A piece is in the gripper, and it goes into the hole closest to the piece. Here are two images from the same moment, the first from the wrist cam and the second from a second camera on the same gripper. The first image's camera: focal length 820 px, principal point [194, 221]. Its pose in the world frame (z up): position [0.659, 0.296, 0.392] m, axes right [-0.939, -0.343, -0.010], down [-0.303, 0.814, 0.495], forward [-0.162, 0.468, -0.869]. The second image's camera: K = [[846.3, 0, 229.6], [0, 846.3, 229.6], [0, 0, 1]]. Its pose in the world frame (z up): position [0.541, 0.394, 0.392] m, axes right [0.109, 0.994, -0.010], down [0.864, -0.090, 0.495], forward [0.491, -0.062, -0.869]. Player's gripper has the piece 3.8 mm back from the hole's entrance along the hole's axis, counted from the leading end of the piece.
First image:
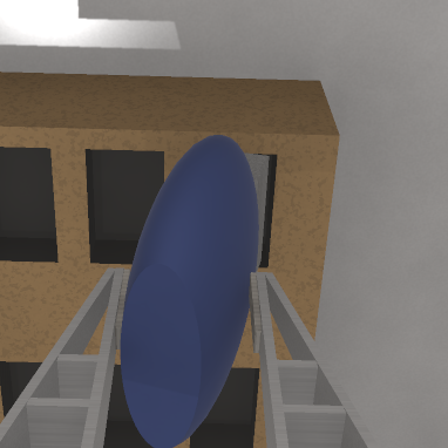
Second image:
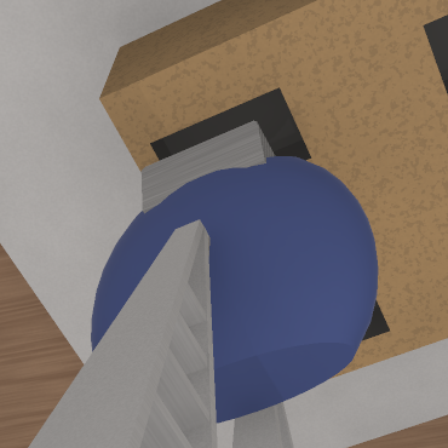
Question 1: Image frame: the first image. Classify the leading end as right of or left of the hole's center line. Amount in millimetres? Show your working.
Leading end at [235, 202], hole at [234, 212]
Gap along the axis ≈ 3.8 mm
Pushed straight in, it lands at [235, 195]
Its miss has a component of 1.7 px right
Scale that way ≈ 4.18 px/mm
Offset = 1.7 / 4.18 = 0.4 mm
Answer: 0.4 mm right
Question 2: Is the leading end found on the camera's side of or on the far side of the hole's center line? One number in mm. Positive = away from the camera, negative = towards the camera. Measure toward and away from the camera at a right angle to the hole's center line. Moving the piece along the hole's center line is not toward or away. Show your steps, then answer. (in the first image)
The first image: leading end at [235, 202], hole at [234, 212]
The second image: leading end at [211, 166], hole at [231, 150]
Let g be the gap along the axis, d the offset away from the first image's camera, and s the offset to the right in the first image
s ≈ 0.4 mm
In the first image it looks -2.2 mm out along the axis: 0.49 g + 0.87 d = -2.2
In the second image it looks 3.5 mm out along the axis: 0.41 g - 0.49 d - 0.77 s = 3.5
Solving: g = 3.7 mm, d = -4.6 mm
Answer: -4.6
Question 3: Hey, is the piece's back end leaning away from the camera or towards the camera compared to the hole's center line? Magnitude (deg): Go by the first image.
1° towards
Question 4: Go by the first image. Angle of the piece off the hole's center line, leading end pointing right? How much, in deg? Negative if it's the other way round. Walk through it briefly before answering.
Leading end at [235, 202]
50 mm back along its center line: [177, 327]
If it were straight, that would be at [245, 333]
The difference has a component of 67.4 px left
At about 5.49 px/mm, that's 67.4 / 5.49 = 12.3 mm
Its back end leans asin(12.3 / 50) = 14° that way, so its leading end points right
Answer: 14
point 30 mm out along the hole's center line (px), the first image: [239, 282]
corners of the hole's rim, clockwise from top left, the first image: [198, 152], [277, 154], [268, 268], [195, 266]
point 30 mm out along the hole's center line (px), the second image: [229, 215]
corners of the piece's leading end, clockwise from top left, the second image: [144, 167], [253, 120], [277, 165], [173, 208]
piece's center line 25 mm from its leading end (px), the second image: [222, 244]
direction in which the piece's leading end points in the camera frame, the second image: [-0.10, -0.67, 0.73]
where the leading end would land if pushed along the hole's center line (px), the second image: [212, 159]
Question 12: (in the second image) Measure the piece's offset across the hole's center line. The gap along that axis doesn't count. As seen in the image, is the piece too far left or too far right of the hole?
Too far left
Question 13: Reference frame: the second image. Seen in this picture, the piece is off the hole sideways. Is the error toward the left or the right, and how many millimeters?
Toward the left, 4.1 mm
